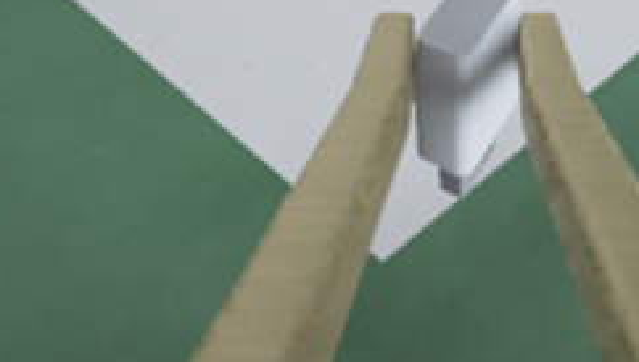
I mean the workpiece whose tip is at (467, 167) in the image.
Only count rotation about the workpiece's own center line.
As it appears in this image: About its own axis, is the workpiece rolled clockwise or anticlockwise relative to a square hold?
Clockwise
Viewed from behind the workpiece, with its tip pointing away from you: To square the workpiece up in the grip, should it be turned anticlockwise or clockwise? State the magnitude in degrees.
Anticlockwise, 29.0°
